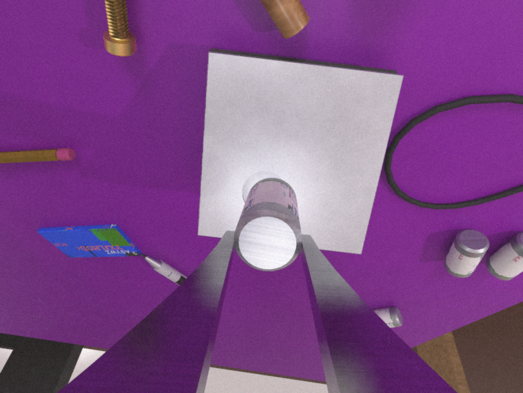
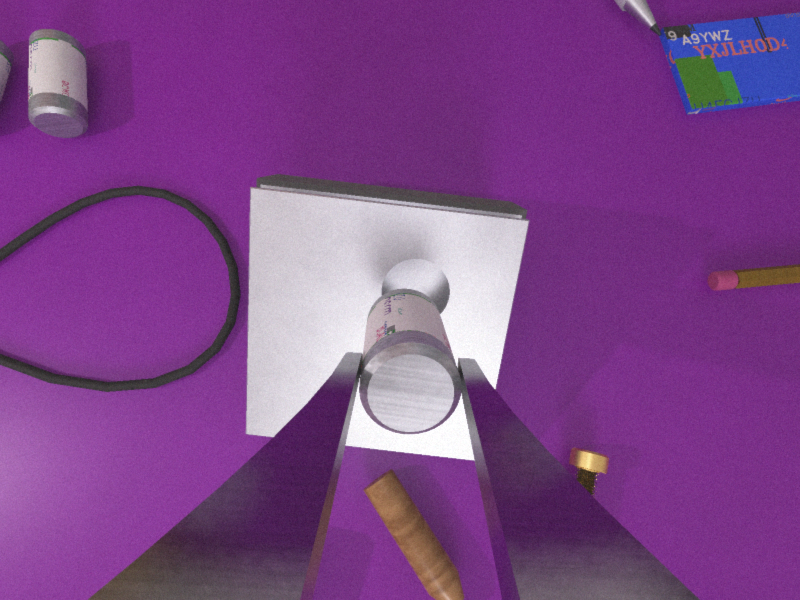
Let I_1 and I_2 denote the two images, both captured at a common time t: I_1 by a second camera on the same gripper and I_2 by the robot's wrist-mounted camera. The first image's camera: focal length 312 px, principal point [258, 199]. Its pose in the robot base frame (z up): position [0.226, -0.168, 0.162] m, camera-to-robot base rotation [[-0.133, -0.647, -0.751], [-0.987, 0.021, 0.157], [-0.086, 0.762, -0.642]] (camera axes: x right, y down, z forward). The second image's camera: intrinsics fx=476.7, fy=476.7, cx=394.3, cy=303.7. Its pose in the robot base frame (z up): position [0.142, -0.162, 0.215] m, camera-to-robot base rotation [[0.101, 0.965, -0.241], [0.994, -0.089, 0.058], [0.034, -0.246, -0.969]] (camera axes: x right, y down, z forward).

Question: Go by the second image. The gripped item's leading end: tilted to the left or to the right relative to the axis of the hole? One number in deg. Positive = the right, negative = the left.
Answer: -3
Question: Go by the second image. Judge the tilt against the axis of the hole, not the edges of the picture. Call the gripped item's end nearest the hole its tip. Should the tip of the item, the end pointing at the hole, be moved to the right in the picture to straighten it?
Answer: Yes
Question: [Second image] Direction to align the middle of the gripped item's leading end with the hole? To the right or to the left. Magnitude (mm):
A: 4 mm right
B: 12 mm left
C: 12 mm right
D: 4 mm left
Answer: A
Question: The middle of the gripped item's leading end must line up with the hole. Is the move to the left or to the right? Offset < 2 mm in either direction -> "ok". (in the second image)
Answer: right
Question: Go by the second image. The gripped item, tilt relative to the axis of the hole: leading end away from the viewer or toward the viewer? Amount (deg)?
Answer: 0°
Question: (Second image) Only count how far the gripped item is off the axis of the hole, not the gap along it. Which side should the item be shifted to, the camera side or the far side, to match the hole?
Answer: The camera side, 3 mm.
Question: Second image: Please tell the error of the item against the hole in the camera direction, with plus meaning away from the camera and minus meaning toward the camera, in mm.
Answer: +3 mm
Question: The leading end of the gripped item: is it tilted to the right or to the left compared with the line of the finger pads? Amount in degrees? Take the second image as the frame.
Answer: 3° left
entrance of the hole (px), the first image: [264, 193]
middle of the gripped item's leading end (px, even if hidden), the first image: [272, 200]
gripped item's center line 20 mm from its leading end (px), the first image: [270, 214]
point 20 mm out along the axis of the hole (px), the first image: [263, 204]
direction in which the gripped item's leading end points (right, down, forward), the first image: [0.08, -0.30, 0.95]
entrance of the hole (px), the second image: [415, 292]
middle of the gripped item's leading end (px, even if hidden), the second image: [403, 322]
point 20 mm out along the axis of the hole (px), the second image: [416, 309]
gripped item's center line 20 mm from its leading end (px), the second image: [406, 346]
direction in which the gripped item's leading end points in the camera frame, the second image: [-0.02, -0.31, 0.95]
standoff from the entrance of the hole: 23 mm
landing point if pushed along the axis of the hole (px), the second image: [404, 300]
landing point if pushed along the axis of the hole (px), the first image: [271, 187]
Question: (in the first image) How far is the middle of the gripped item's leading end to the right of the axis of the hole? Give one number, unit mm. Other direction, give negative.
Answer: +4
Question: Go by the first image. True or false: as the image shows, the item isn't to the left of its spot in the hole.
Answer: True
